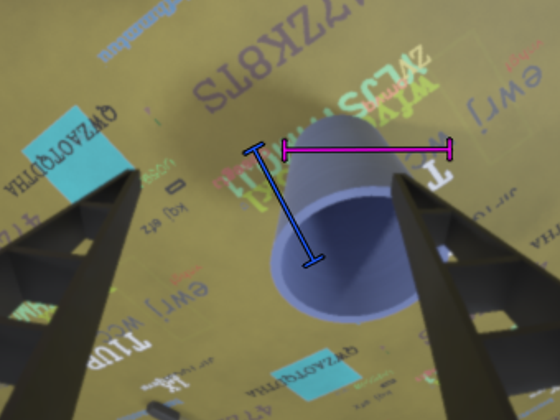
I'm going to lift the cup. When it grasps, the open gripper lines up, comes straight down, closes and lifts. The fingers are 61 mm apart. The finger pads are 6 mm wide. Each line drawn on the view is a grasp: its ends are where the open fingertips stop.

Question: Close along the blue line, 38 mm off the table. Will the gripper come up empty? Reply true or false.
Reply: true
